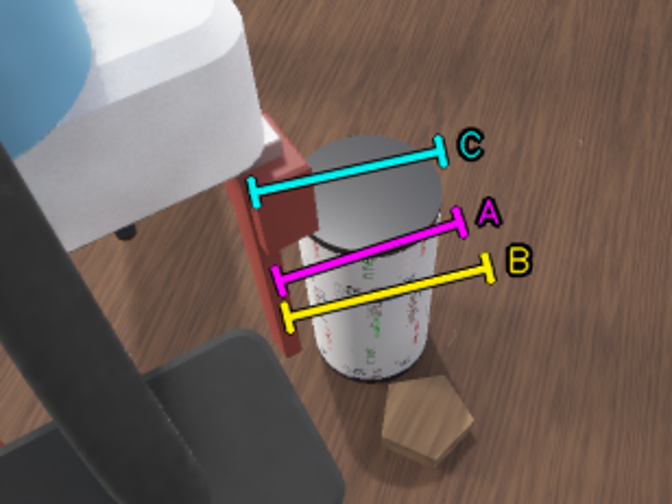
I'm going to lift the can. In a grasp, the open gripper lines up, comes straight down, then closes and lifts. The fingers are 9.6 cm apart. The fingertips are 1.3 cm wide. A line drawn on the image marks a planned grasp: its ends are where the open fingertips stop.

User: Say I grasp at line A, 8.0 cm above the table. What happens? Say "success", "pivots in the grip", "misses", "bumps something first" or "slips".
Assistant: success
